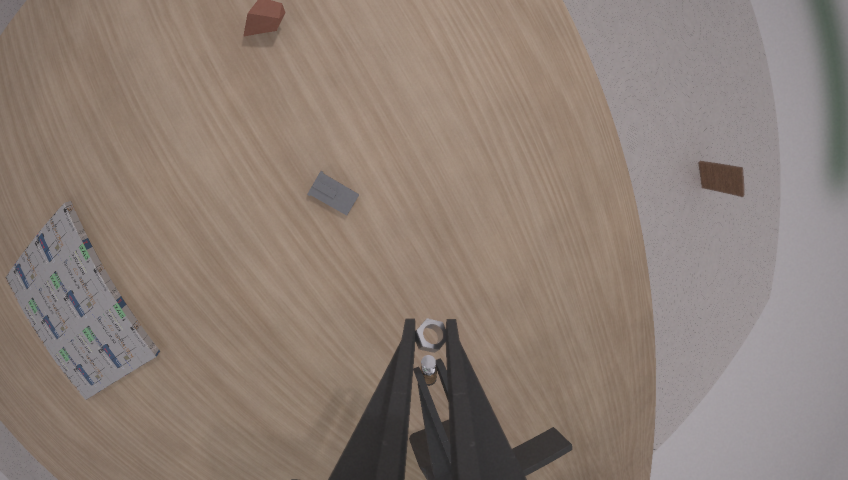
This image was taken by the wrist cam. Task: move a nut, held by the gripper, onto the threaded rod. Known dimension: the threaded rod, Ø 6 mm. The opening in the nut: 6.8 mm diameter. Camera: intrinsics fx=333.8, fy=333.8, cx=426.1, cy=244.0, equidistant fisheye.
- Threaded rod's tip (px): [428, 361]
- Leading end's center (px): [428, 337]
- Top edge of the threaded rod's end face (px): [428, 354]
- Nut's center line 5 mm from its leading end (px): [433, 334]
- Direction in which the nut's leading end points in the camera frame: [-0.30, 0.49, 0.82]
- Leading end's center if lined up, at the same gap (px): [427, 345]
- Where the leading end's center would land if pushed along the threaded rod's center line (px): [428, 355]

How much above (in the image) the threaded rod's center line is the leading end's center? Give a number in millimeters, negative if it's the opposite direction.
3

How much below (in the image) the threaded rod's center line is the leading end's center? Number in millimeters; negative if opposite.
-3

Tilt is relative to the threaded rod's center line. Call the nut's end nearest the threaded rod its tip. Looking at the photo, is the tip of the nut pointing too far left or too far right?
It's pointing too far left.

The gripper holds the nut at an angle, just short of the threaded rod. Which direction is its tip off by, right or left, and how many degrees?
Left, 18 degrees

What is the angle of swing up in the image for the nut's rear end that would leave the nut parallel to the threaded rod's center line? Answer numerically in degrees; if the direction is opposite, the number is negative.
1

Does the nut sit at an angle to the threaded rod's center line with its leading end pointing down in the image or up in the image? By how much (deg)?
Up, 1°
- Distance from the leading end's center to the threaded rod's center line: 3 mm
